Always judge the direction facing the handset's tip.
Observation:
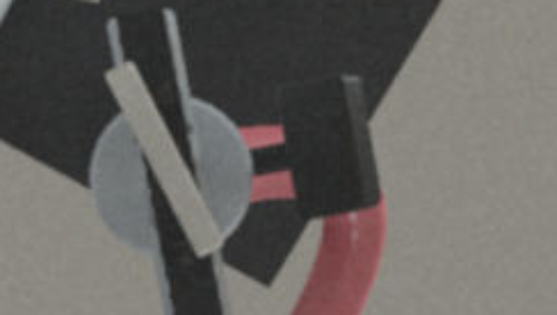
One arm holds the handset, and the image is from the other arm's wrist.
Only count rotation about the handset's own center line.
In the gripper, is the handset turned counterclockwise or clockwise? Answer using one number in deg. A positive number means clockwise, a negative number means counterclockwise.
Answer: -16
